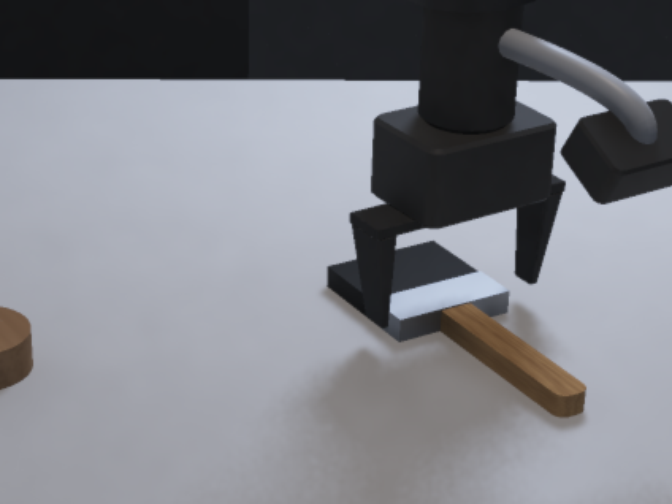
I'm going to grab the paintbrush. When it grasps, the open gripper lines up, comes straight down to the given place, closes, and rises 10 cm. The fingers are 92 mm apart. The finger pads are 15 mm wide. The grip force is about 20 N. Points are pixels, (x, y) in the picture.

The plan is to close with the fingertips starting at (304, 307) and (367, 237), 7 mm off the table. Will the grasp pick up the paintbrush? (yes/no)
no
